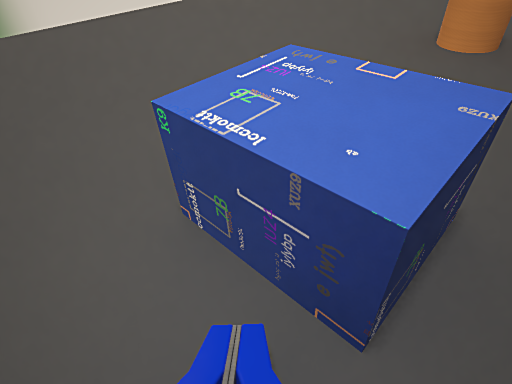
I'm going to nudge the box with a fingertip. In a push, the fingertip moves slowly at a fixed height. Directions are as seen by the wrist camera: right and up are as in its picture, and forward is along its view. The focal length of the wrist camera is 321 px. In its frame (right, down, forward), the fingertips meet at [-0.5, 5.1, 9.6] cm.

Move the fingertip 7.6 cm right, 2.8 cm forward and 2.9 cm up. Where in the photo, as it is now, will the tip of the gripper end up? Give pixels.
[438, 247]

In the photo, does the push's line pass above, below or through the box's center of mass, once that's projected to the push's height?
Below it

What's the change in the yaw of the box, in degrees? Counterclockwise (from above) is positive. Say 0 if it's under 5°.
40

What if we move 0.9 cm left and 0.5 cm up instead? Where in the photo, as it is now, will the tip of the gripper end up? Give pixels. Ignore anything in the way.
[210, 345]
